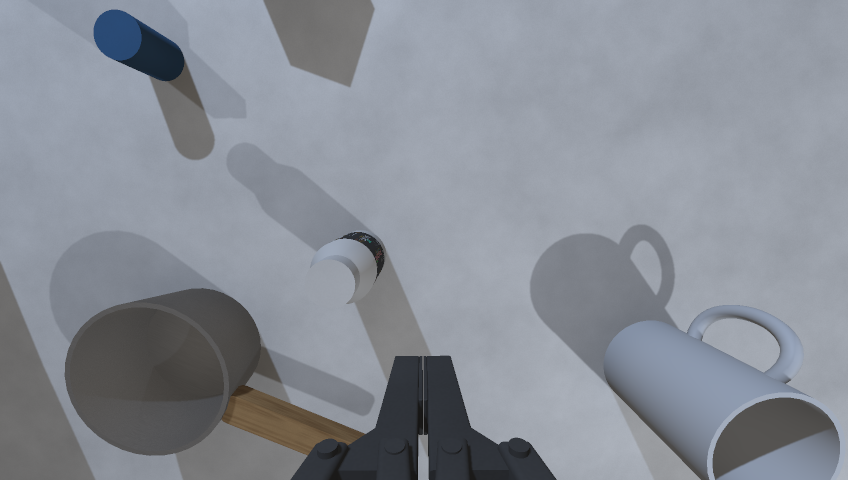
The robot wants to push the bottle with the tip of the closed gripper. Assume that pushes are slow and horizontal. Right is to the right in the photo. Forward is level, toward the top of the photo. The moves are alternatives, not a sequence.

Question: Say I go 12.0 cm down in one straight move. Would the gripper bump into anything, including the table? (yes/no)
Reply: no

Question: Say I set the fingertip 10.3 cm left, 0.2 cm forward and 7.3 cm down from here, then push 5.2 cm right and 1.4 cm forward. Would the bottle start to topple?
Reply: Yes.

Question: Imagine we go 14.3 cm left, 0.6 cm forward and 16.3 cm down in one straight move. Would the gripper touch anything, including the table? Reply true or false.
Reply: true

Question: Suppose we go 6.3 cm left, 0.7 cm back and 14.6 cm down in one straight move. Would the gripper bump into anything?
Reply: Yes.
